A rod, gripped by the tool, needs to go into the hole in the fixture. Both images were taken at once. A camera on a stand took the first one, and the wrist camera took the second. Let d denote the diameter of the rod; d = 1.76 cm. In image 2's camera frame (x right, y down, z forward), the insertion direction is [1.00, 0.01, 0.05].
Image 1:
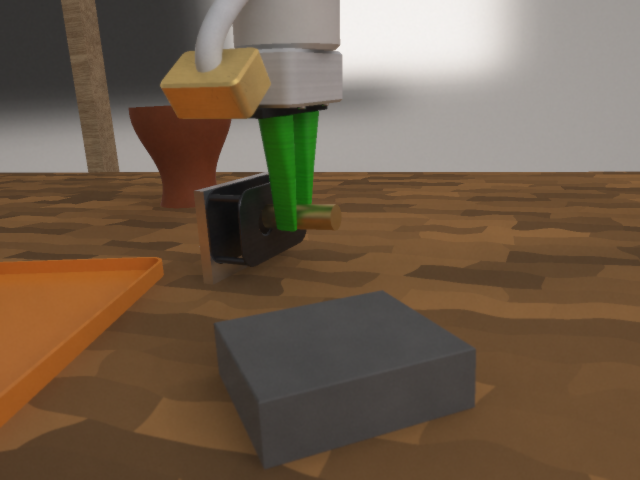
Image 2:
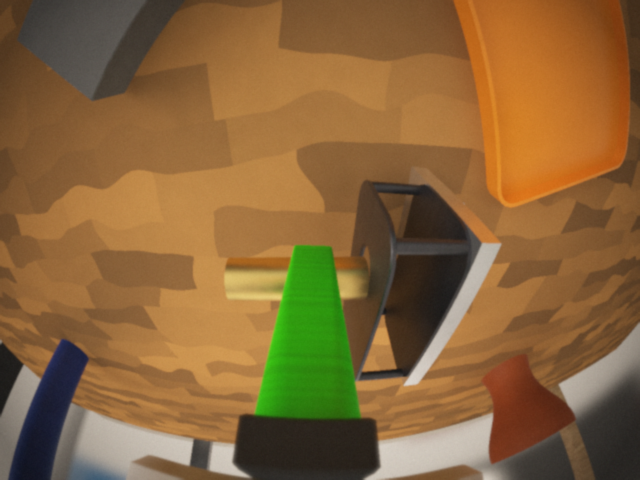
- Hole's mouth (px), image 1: (266,221)
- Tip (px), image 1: (268,216)
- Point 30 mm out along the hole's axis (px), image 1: (302,223)
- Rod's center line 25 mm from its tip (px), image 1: (298,216)
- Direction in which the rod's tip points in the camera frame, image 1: [-0.89, -0.04, 0.45]
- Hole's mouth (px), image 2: (363,267)
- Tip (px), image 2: (363,277)
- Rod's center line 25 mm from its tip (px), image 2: (302,278)
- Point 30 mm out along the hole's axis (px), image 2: (291,267)
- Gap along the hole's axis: 0.4 mm
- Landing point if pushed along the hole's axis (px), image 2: (364,277)
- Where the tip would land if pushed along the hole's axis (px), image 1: (267,216)
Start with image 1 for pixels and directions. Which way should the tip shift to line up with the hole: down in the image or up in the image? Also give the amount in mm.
3.9 mm down
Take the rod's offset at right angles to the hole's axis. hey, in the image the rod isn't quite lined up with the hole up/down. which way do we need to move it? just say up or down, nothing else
down
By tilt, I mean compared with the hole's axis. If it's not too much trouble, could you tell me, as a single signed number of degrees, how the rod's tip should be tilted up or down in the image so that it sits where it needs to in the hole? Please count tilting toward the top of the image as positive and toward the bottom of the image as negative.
+2°
